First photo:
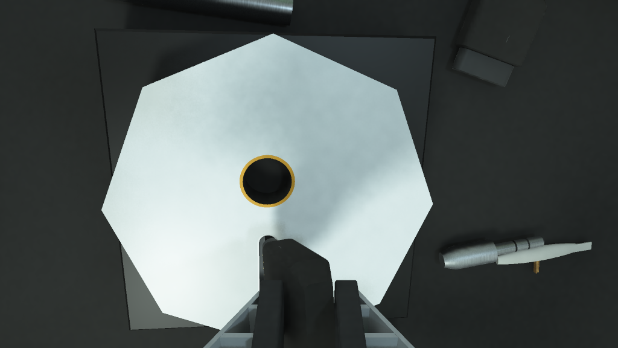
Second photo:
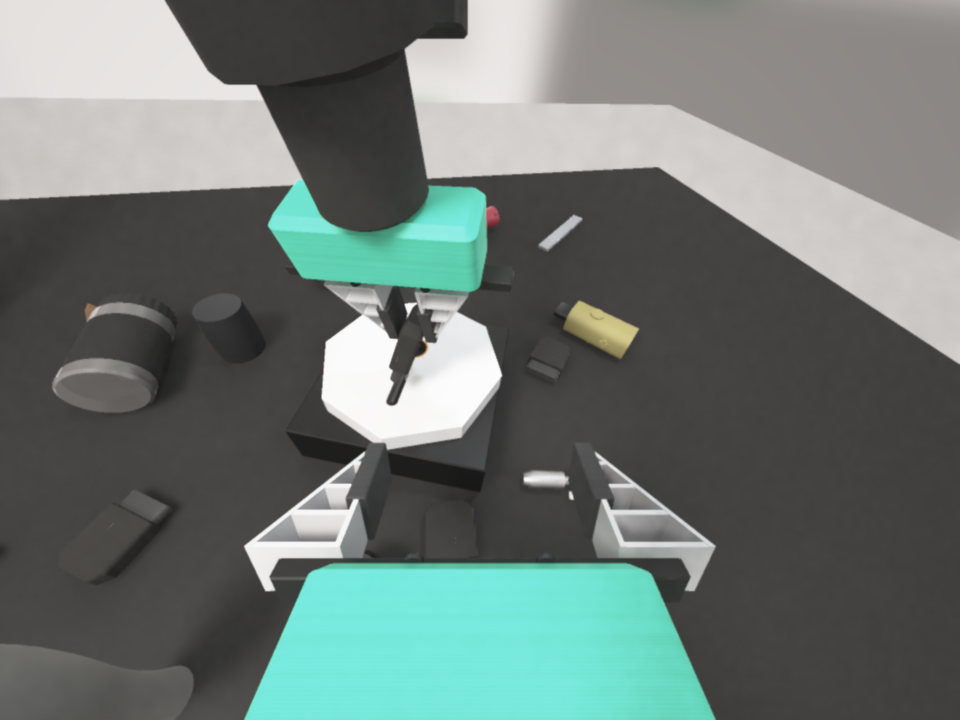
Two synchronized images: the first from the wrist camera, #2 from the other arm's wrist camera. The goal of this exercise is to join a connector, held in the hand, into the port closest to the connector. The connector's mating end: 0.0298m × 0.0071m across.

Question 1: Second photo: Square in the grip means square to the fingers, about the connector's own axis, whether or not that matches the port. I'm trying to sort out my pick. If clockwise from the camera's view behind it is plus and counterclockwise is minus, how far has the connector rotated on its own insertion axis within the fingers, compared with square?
-3.4°
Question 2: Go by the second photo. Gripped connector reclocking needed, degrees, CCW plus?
-3.4°
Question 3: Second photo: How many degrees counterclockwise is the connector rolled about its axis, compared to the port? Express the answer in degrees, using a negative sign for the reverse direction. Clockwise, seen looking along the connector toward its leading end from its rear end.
+1.5
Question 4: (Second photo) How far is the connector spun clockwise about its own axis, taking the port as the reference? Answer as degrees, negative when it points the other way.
-1.5
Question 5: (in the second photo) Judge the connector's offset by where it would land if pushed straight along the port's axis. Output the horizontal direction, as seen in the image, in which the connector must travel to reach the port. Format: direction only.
left
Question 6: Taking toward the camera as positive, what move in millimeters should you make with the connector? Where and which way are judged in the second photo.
3.9 mm
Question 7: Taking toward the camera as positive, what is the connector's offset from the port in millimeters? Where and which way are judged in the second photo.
-3.9 mm
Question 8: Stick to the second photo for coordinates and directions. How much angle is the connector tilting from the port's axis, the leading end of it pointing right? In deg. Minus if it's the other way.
-20.1
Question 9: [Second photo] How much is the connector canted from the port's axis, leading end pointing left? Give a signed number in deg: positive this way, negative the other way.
+20.1
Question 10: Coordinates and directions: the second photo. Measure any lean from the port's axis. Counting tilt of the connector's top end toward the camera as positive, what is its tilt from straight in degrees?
-4.5°
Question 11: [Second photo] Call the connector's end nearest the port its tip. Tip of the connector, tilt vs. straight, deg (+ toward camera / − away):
4.5°
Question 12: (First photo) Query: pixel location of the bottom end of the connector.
[272, 276]
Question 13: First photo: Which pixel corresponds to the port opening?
[267, 267]
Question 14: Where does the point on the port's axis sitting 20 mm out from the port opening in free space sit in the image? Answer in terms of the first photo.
[268, 294]
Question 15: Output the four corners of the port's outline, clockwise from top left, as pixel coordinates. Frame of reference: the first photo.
[258, 235], [276, 235], [276, 298], [259, 298]
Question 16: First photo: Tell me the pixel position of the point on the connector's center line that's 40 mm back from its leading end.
[313, 313]
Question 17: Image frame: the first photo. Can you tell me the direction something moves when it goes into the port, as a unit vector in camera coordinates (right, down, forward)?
[-0.10, -0.30, 0.95]
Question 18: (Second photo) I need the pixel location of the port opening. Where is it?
[397, 387]
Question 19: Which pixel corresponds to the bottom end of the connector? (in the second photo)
[400, 368]
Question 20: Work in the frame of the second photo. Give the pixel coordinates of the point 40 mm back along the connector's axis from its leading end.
[417, 321]
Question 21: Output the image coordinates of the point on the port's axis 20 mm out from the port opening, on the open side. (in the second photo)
[394, 369]
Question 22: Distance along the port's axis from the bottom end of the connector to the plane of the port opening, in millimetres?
15.5 mm
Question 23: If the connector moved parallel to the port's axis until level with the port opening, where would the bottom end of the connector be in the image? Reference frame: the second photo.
[402, 382]
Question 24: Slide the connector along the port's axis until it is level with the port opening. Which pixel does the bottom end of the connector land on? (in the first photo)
[271, 256]
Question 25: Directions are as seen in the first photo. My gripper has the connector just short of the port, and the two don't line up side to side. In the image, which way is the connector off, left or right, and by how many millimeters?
Right, 1.8 mm
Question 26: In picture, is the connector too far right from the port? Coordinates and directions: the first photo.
Yes
